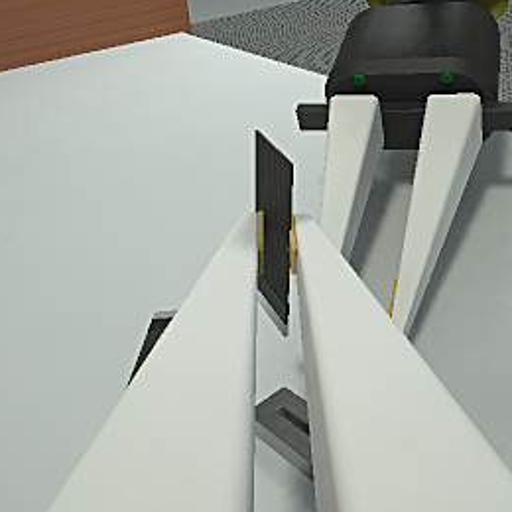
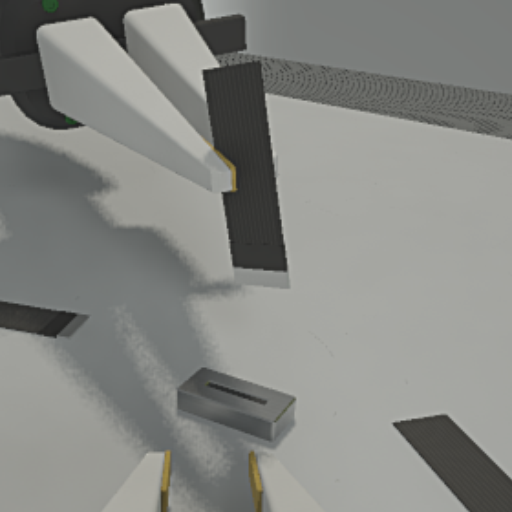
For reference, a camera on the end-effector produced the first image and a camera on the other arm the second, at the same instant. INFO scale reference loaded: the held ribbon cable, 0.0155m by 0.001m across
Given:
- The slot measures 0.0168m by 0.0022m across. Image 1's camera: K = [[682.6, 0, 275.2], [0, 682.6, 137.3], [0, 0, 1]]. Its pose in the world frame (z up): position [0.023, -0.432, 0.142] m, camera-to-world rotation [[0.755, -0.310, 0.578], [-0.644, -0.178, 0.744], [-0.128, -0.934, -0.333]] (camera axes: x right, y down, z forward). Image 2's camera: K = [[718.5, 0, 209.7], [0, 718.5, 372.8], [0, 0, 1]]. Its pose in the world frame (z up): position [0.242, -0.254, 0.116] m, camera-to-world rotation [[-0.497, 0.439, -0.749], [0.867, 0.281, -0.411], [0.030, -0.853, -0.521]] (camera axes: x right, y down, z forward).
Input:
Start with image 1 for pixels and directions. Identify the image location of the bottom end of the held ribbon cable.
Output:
[270, 315]
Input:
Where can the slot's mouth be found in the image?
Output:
[300, 423]
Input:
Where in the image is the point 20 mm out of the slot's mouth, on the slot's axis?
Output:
[291, 357]
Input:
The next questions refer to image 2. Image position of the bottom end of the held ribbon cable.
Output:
[262, 285]
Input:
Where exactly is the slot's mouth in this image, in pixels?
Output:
[236, 392]
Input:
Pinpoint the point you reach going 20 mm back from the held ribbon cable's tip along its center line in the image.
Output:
[249, 199]
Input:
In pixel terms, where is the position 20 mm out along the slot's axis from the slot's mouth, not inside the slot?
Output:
[240, 322]
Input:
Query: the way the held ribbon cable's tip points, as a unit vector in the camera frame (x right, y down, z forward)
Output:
[0.17, 0.90, 0.40]
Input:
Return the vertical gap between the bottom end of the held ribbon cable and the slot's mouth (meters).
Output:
0.0305
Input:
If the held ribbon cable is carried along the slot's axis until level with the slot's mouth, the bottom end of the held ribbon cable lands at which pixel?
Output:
[254, 396]
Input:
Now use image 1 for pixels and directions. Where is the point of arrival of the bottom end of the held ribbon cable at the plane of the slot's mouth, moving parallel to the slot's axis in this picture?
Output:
[285, 416]
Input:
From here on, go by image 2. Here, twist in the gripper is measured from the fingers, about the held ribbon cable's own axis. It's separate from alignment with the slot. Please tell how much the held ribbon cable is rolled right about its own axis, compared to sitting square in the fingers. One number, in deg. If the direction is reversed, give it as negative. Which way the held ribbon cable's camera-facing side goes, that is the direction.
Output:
28.1
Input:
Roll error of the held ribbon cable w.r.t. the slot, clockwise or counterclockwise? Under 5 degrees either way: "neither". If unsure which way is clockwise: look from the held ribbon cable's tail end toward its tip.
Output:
Clockwise
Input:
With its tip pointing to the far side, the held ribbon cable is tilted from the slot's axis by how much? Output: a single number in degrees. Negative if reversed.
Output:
-6.4
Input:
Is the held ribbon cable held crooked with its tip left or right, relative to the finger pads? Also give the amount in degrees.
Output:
0.0 degrees
